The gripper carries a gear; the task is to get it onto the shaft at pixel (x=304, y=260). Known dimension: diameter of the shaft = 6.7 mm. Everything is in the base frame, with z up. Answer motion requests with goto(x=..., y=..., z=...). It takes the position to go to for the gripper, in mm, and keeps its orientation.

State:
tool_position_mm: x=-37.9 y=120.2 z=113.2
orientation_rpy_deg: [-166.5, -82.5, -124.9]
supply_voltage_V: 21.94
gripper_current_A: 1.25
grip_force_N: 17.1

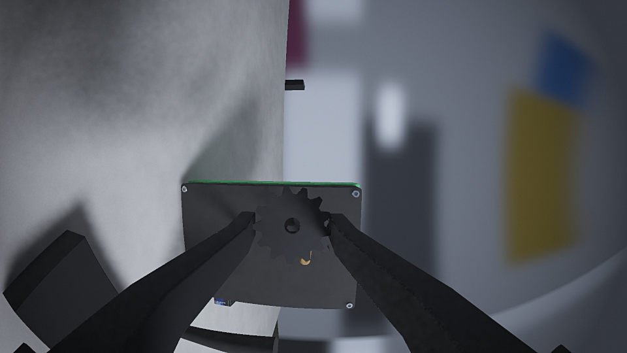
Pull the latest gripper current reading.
1.25 A
